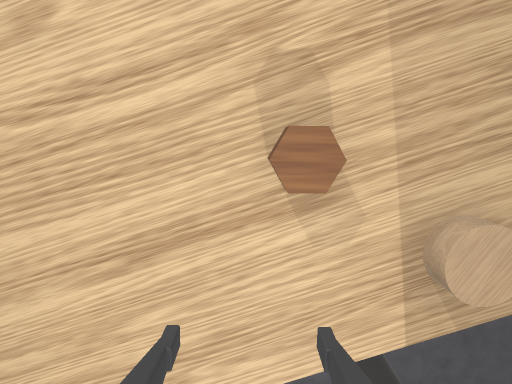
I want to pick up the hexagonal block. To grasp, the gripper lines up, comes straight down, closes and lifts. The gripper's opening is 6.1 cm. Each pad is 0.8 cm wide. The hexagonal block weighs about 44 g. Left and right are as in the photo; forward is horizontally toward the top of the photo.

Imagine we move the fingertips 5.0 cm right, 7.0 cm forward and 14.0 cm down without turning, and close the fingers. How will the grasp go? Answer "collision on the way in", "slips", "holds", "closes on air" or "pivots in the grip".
collision on the way in
